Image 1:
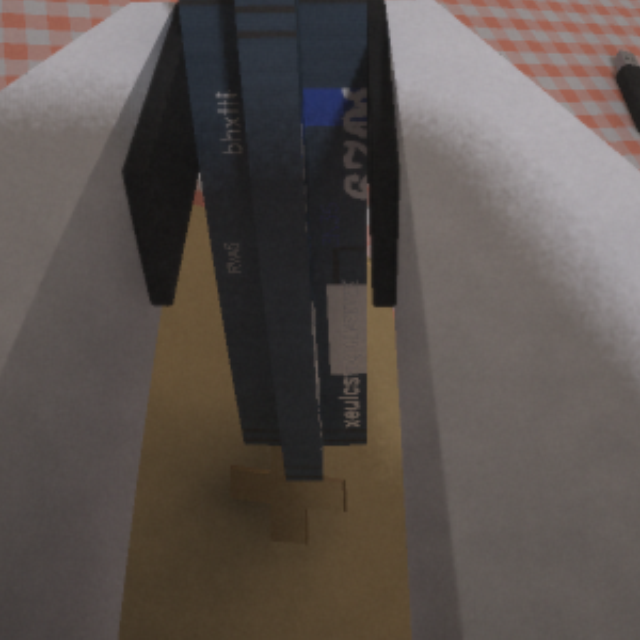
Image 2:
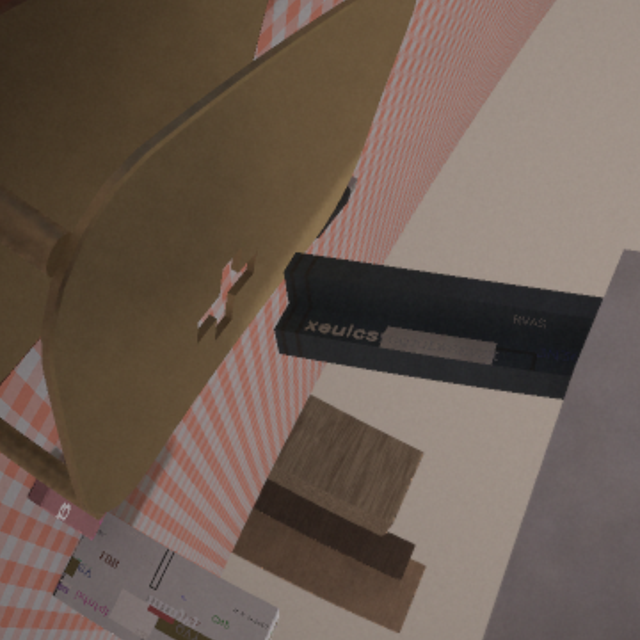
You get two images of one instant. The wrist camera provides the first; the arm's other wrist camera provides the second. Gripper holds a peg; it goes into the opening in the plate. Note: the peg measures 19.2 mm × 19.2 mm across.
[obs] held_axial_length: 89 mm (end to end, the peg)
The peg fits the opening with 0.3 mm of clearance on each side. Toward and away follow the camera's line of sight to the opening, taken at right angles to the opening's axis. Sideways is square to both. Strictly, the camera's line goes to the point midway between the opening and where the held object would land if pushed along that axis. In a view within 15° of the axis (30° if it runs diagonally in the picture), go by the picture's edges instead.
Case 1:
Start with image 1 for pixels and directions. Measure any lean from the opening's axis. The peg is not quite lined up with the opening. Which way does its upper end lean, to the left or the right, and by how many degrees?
To the left, 20°
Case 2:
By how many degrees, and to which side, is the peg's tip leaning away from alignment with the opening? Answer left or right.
20 degrees, right
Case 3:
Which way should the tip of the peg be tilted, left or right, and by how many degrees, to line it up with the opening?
Left, 20 degrees
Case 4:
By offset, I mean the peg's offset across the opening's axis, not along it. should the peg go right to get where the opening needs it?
yes
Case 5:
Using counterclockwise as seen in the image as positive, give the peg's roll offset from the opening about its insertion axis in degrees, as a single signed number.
-3
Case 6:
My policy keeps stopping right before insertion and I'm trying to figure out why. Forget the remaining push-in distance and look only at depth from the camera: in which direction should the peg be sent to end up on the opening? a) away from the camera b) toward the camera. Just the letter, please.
b
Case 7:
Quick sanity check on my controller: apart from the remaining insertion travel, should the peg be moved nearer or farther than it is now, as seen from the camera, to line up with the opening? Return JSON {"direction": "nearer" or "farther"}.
{"direction": "nearer"}
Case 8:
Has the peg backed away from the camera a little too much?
Yes
